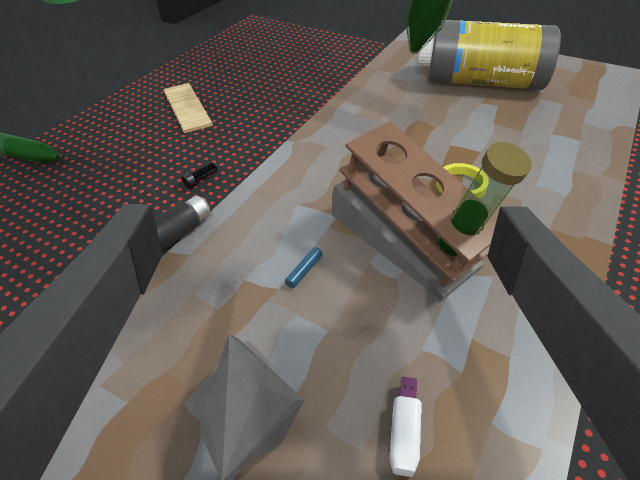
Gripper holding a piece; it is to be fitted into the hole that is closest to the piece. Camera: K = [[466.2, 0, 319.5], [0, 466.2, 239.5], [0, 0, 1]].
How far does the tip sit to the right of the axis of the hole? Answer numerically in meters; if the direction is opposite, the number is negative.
-0.007
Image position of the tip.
(413, 51)
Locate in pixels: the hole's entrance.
(391, 152)
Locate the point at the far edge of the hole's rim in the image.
(395, 142)
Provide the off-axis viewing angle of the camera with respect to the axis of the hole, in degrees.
47 deg
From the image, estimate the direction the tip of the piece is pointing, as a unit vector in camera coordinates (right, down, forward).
[-0.13, 0.55, 0.83]
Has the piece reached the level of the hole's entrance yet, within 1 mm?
No
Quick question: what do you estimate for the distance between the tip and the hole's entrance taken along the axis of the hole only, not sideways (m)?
0.069 m
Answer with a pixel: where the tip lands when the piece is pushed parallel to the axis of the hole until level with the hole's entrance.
(380, 150)
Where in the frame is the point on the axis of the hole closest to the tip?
(427, 54)
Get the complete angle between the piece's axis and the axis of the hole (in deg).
0 deg
